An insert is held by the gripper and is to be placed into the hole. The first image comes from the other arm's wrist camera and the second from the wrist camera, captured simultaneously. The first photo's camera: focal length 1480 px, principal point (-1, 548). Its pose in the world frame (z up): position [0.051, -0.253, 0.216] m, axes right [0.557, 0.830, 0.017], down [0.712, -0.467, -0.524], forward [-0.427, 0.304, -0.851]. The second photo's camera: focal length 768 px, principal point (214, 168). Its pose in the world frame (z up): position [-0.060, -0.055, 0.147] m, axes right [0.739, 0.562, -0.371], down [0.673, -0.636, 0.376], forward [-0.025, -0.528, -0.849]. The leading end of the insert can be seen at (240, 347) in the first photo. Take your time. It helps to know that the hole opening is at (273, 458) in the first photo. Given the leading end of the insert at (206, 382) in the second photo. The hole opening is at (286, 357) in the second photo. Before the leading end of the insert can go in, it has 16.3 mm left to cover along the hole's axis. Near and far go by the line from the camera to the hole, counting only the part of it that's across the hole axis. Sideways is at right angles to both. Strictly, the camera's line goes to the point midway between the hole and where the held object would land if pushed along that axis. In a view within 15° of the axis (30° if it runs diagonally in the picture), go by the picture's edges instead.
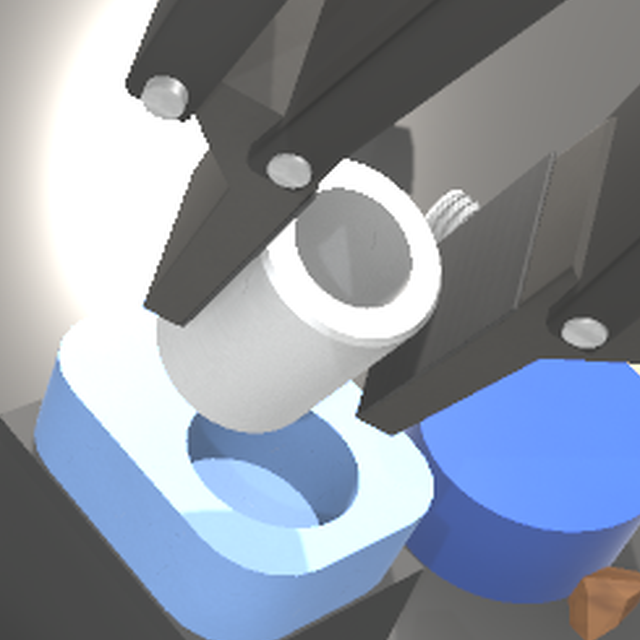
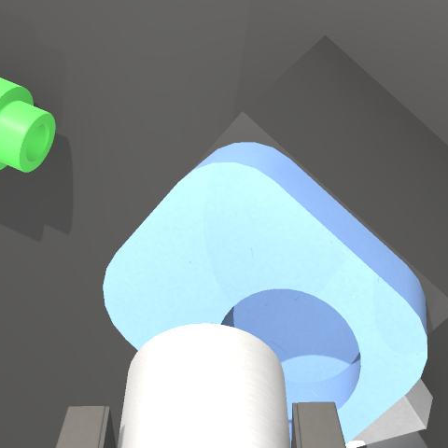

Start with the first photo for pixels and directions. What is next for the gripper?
Swing the insert's tail end 15° left and 15° to the far side, pivoting on its leading end. Shift the insert 11.2 mm right and 0.6 mm to the near side. Then slide it straight in.
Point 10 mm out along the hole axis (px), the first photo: (296, 412)
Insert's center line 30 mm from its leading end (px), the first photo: (353, 248)
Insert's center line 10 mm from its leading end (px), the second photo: (204, 430)
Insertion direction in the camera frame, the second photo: [0.24, -0.23, 0.94]
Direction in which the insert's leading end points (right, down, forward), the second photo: [0.01, -0.51, 0.86]
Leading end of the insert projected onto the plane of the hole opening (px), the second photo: (228, 339)
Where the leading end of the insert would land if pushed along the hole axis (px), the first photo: (205, 424)
